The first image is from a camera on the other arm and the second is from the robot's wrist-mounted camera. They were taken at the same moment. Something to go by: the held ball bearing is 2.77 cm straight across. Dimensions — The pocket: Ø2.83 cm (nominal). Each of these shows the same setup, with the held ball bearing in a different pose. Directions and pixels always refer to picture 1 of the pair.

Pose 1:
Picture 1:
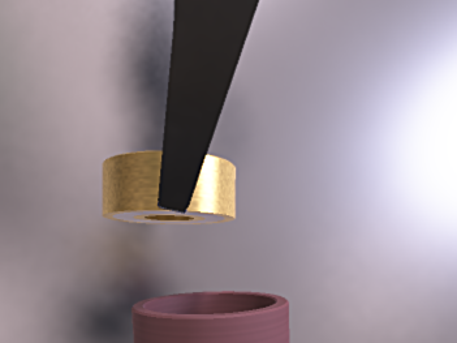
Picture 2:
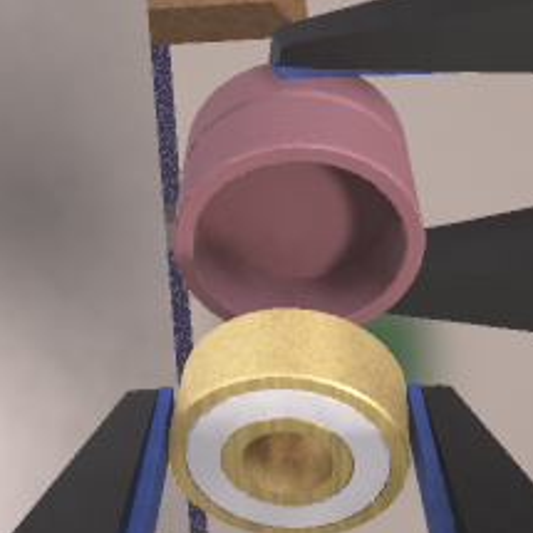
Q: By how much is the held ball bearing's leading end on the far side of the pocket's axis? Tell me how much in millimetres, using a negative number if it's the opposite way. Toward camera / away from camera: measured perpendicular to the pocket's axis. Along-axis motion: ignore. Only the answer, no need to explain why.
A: 0.4

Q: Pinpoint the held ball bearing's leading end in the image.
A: [169, 218]

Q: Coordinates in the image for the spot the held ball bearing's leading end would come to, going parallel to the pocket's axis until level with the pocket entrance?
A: [173, 303]

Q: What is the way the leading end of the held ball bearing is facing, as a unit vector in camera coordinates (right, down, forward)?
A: [-0.01, 1.00, 0.04]

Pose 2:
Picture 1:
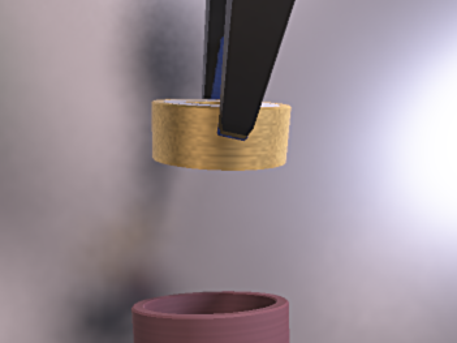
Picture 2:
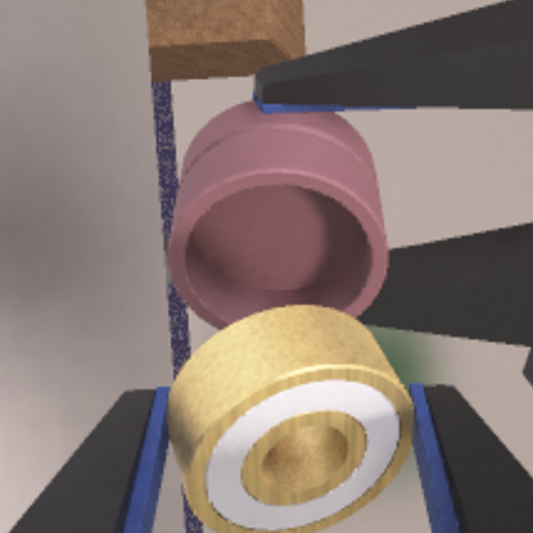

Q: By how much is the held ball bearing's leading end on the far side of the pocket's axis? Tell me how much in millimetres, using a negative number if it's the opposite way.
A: 0.4

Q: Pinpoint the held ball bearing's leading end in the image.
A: [219, 158]

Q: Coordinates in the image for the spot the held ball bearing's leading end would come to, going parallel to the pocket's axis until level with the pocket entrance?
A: [224, 301]

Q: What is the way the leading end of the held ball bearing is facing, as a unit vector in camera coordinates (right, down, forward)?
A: [-0.03, 0.91, 0.41]
